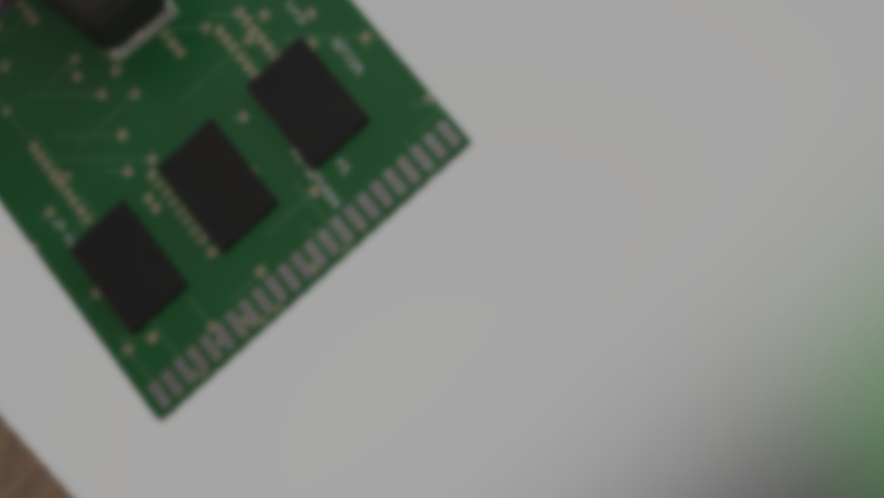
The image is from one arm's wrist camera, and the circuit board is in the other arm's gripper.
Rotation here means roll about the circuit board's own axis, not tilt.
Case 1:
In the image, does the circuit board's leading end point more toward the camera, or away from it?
Toward
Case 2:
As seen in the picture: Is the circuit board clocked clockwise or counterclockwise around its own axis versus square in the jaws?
Counterclockwise
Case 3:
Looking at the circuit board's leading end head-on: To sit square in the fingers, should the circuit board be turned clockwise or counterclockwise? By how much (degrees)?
Clockwise, 7°
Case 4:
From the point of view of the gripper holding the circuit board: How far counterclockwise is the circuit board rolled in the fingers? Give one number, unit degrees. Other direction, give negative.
-7
